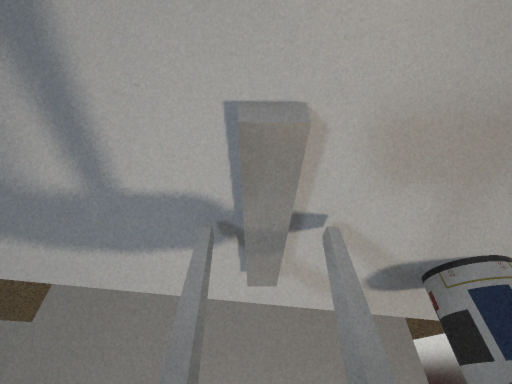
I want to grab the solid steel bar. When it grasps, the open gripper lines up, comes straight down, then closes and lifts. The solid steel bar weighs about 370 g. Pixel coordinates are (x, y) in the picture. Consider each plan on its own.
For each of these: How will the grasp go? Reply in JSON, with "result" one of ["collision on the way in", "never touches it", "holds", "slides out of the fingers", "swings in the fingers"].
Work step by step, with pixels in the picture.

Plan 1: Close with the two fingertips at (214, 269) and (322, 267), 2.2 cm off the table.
Way in: clear.
Between the pads: nothing. They close 0.9 cm short of it.
Answer: {"result": "never touches it"}

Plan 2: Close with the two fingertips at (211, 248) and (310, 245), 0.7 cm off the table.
Way in: clear.
The fingers overlap it by 0.6 cm from their tips.
Width at the pads: 2.4 cm
Once gripped, the pads press on it about 5° from head-on.
Weight: about 370 g
Center of mass: (265, 230), 2.1 cm horizontally from the middle of where it's gripped
The pads can hold that.
Answer: {"result": "holds"}

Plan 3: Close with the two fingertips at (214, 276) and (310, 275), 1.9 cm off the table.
Way in: clear.
Between the pads: nothing. They close 0.7 cm short of it.
Answer: {"result": "never touches it"}

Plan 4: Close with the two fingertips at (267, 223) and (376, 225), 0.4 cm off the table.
Way in: a finger hits the solid steel bar at (258, 241).
Answer: {"result": "collision on the way in"}

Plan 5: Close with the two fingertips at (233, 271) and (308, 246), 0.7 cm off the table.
Way in: clear.
The fingers overlap it by 0.5 cm from their tips.
Width at the pads: 4.0 cm
Once gripped, the pads press on it about 15° from head-on.
Weight: about 370 g
Center of mass: (265, 230), 4.2 cm horizontally from the middle of where it's gripped
That's more twist than the pads can resist.
Answer: {"result": "swings in the fingers"}
